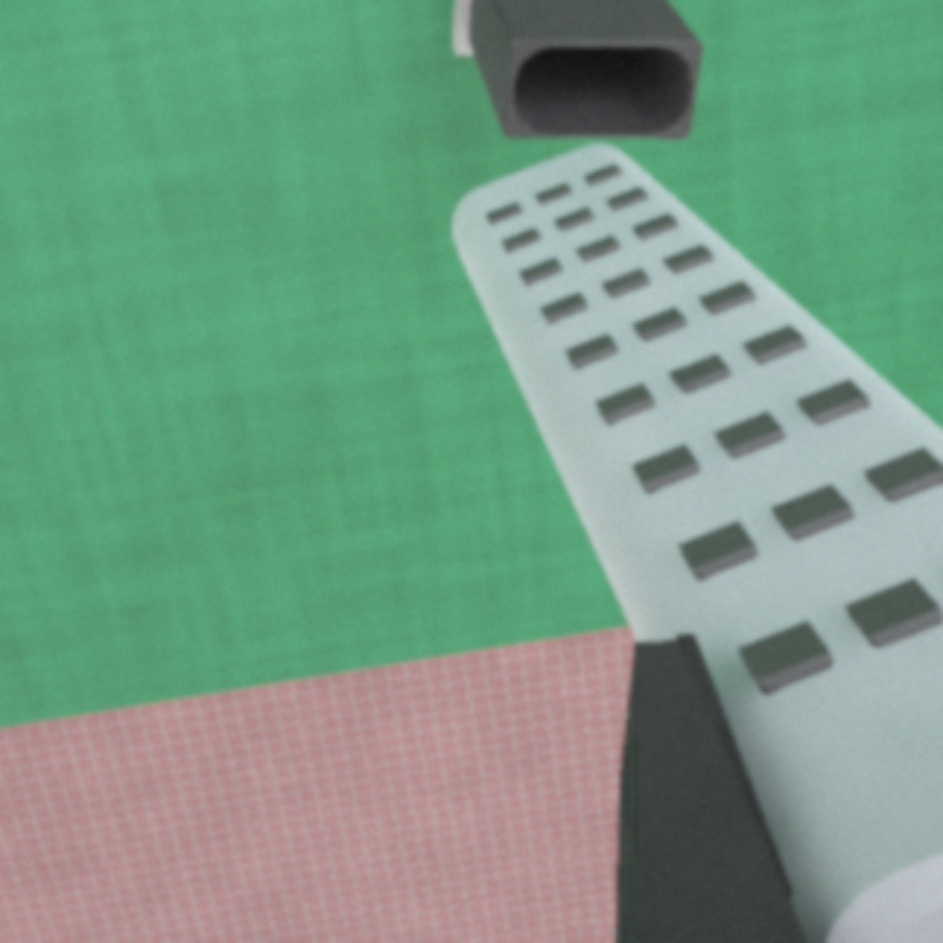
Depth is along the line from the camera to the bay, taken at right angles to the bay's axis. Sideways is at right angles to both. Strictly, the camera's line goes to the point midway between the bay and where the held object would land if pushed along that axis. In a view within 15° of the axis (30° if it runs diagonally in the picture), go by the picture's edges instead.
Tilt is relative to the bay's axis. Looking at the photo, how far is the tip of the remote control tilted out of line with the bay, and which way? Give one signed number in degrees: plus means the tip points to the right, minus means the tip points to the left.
-7°
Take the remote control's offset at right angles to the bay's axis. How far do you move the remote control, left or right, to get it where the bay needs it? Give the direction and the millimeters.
17 mm right
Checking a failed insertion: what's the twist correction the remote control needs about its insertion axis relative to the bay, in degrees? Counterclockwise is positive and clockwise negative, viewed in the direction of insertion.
-22°
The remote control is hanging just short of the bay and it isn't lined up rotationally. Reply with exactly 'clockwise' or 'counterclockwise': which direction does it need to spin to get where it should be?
clockwise
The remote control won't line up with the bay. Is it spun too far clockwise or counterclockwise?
It's spun 22° too far counterclockwise.
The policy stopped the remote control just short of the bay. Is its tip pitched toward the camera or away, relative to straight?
Its tip is pitched away from the camera.
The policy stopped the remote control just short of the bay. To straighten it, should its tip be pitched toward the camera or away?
Its tip should be pitched toward the camera.
